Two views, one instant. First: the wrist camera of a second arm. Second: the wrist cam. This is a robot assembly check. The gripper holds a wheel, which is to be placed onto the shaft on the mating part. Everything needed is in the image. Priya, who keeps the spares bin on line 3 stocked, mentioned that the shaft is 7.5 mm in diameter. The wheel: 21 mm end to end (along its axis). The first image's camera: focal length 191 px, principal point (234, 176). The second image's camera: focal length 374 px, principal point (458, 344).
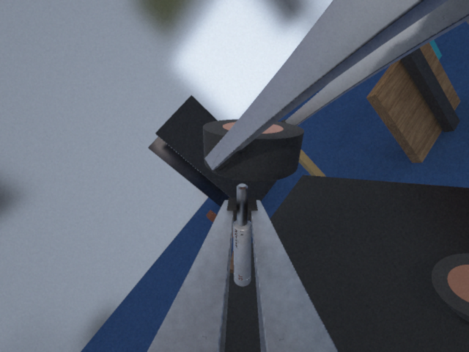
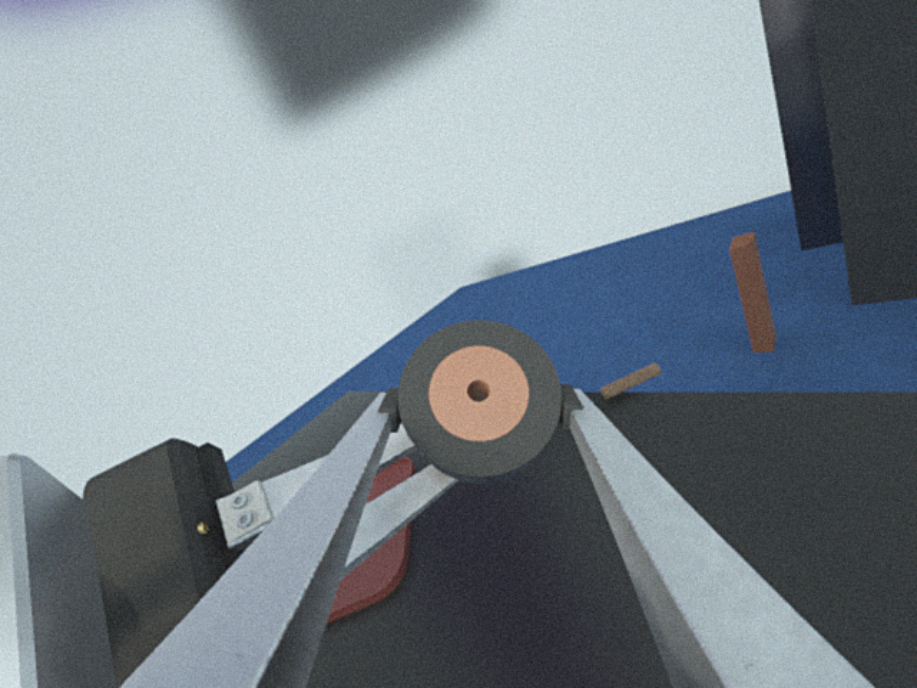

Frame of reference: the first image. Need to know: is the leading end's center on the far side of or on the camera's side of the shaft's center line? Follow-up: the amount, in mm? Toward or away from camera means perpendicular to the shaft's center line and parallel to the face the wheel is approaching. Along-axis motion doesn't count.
2.7 mm to the camera's side
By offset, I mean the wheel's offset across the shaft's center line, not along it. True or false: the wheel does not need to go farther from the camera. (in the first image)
False
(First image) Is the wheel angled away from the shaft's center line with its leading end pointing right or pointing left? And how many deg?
3° left
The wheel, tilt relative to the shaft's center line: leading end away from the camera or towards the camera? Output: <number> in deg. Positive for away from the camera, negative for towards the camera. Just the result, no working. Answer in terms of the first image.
2
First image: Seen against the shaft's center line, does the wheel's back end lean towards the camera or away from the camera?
Towards
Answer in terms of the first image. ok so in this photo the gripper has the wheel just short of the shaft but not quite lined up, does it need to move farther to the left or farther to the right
farther to the left
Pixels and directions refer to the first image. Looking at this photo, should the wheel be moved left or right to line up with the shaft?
It should be moved left.
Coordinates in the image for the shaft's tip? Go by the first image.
(242, 185)
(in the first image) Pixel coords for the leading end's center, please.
(250, 162)
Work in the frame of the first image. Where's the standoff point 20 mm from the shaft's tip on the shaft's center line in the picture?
(242, 156)
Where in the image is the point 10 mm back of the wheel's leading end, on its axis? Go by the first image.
(251, 146)
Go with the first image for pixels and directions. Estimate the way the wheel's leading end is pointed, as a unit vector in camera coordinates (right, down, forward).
[-0.03, 0.91, 0.42]
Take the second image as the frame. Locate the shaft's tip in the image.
(478, 409)
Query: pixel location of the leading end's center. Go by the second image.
(479, 408)
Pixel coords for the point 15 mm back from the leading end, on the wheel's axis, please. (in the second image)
(478, 396)
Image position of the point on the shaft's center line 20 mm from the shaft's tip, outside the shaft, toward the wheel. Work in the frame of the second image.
(478, 392)
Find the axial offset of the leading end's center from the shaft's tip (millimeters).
17.1
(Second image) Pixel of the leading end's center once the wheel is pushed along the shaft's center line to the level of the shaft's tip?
(479, 422)
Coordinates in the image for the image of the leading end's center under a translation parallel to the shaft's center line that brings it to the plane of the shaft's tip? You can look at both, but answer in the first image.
(249, 187)
